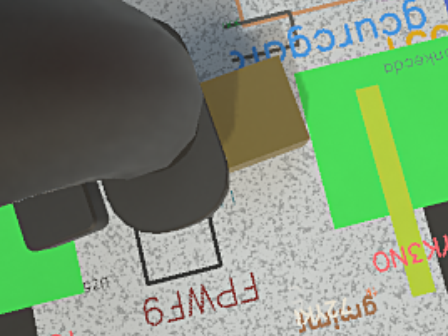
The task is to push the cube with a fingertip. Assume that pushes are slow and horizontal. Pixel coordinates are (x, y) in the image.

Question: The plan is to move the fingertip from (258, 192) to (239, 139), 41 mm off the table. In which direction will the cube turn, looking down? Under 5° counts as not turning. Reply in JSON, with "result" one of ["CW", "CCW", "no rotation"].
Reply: {"result": "CW"}

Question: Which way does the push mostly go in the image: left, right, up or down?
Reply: up
